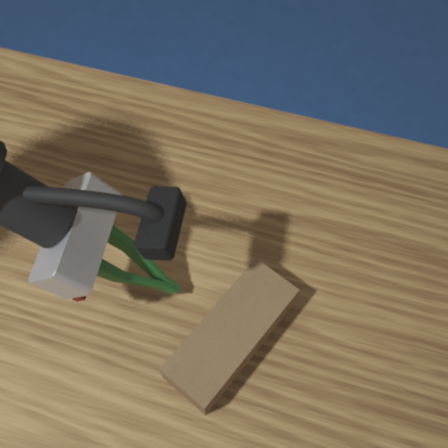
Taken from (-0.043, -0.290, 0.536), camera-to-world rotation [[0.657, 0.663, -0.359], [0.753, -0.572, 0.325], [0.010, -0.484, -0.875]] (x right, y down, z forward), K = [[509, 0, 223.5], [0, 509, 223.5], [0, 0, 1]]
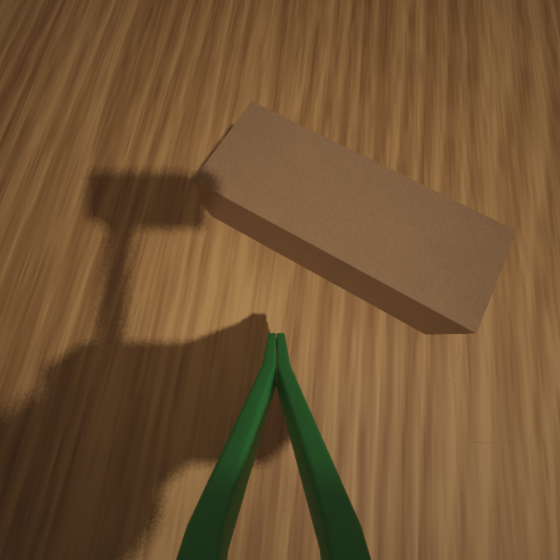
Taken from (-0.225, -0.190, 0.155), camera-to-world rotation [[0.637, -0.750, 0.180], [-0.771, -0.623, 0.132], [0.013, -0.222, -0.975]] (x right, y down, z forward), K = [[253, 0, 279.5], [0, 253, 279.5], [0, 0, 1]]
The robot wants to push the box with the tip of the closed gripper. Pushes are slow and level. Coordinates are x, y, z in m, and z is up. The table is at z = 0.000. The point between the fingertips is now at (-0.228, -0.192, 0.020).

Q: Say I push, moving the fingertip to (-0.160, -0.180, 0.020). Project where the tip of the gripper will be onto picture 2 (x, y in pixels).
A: (336, 236)

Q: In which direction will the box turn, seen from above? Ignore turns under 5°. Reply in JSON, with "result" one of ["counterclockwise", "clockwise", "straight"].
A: {"result": "straight"}
